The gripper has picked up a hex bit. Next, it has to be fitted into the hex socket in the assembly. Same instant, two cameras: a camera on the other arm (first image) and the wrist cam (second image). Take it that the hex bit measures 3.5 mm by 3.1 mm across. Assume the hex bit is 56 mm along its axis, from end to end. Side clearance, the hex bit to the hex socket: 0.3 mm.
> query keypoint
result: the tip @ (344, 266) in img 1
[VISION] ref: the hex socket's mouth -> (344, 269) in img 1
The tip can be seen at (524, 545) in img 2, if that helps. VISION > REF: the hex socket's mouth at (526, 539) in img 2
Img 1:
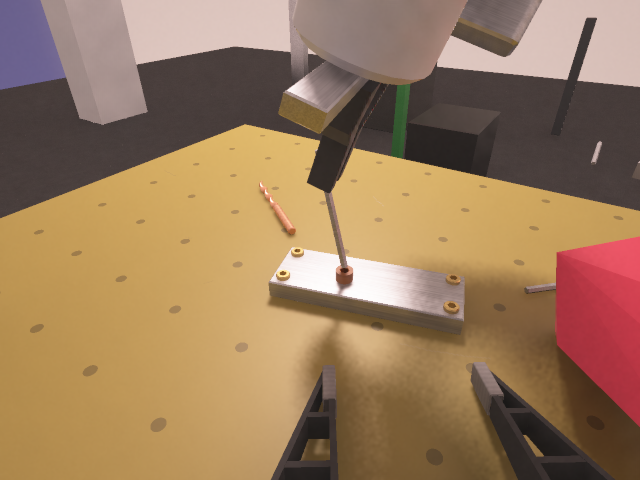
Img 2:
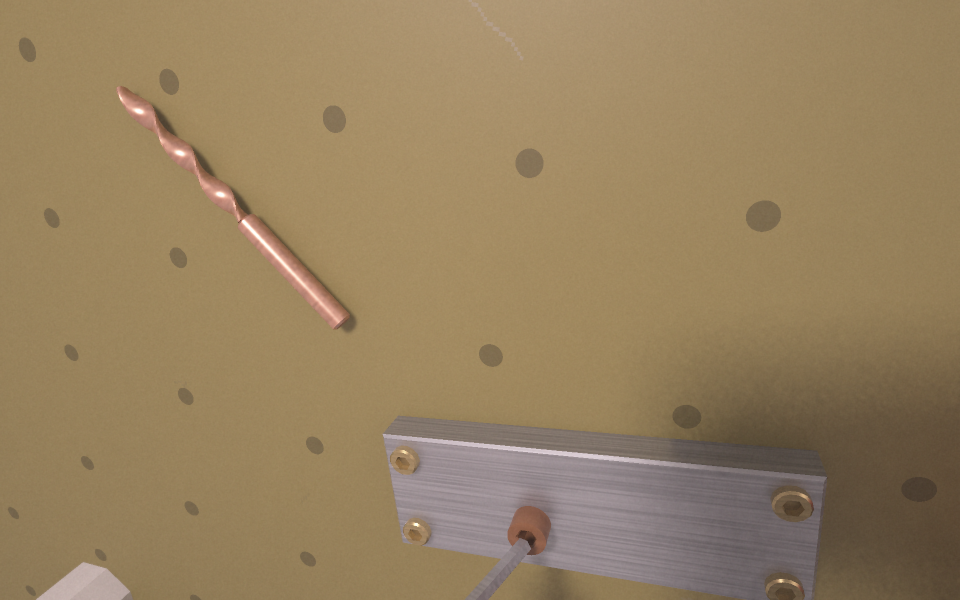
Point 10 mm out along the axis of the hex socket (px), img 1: (345, 252)
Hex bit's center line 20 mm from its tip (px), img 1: (335, 227)
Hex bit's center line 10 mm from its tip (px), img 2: (498, 574)
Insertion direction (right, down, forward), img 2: [0.31, -0.33, 0.89]
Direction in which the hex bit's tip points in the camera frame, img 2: [0.55, -0.21, 0.81]
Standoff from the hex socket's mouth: 2 mm
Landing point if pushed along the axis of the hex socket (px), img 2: (526, 538)
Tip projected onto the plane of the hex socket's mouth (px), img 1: (344, 269)

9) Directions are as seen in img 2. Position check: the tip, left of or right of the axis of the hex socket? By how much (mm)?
0 mm

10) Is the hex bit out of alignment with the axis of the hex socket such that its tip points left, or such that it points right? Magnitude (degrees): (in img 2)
16.3° right

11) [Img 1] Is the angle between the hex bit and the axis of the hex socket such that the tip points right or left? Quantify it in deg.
12.8° right

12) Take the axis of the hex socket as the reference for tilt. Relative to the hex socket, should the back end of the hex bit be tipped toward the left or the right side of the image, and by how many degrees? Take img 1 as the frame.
Toward the right side, 12.8 degrees

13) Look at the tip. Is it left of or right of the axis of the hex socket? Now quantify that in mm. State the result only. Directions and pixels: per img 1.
0 mm

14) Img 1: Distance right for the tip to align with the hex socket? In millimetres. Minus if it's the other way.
0
